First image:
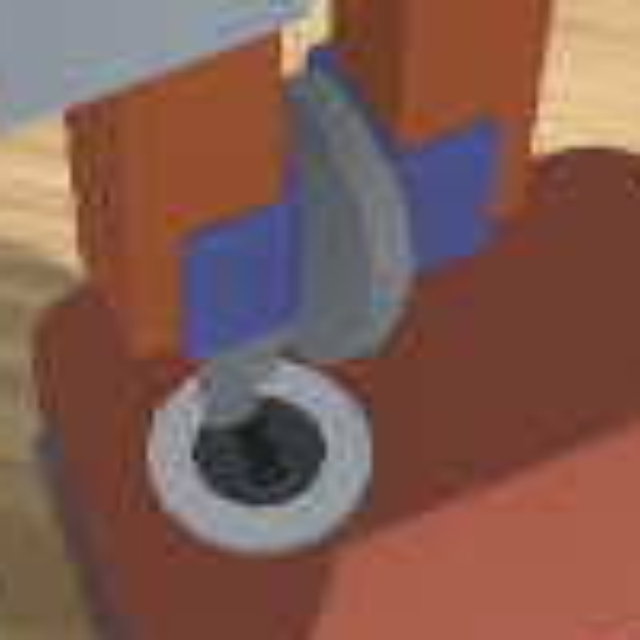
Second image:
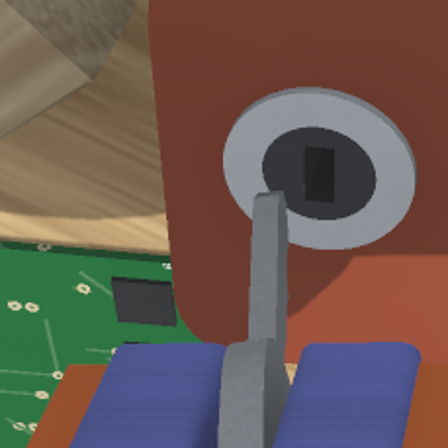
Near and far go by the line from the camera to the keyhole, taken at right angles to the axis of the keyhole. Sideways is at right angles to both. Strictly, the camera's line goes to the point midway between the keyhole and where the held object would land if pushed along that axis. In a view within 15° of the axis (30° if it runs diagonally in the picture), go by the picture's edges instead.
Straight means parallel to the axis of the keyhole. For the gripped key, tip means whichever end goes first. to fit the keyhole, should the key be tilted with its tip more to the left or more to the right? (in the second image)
right

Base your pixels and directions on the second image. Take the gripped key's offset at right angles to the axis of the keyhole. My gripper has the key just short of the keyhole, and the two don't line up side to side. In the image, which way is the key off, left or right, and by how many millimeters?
Left, 3.9 mm

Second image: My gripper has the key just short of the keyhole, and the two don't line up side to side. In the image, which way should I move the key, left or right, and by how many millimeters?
Right, 3.9 mm

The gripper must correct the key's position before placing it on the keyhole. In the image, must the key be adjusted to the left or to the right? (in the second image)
To the right

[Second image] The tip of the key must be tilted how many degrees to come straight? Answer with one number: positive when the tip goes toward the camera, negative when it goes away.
-5°

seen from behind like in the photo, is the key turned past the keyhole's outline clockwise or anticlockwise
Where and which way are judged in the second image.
anticlockwise

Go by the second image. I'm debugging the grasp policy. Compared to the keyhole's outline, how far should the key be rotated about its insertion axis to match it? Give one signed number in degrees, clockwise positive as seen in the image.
7°

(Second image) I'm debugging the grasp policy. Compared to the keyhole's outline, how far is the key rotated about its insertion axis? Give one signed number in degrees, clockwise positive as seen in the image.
-7°
